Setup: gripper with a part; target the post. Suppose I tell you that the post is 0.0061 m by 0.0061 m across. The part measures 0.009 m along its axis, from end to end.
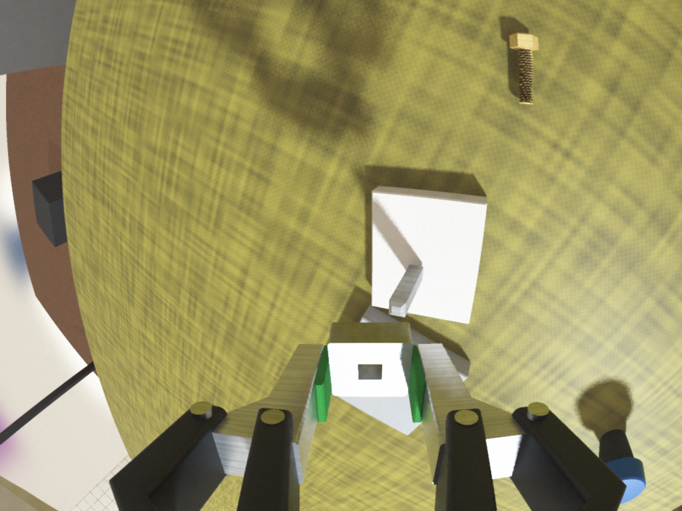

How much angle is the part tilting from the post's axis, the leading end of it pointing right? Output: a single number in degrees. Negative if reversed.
-20
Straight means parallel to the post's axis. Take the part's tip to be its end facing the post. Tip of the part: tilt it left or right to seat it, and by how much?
Right by 20°
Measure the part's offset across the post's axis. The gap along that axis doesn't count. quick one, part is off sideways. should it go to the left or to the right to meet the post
to the right
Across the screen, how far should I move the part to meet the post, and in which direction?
1.1 mm to the right
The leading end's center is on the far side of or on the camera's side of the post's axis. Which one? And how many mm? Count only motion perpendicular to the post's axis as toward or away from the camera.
2.5 mm to the camera's side
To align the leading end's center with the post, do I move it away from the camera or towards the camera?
Away
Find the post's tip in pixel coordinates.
(395, 310)
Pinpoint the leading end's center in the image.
(370, 350)
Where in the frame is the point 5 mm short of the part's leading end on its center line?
(370, 362)
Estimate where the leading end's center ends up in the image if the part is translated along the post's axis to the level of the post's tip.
(395, 304)
